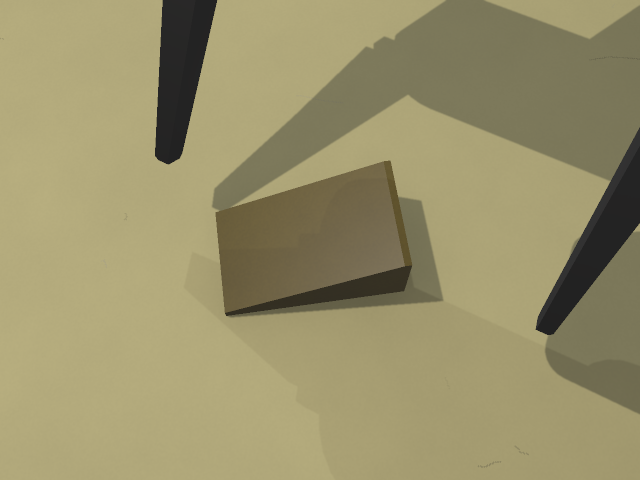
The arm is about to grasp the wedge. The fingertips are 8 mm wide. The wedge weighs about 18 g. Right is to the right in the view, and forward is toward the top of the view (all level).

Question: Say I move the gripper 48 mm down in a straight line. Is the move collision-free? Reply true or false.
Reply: false
